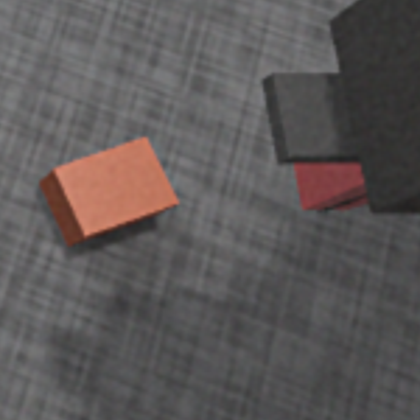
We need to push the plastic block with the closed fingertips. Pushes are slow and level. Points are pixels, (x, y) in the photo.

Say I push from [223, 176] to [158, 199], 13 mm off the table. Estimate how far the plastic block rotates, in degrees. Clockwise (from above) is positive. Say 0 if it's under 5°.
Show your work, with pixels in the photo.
In the photo, it goes mostly left.
The center of mass is at [106, 192].
The push's line passes below the center of mass.
Pushing left, below the center of mass, turns it clockwise.
Answer: 18
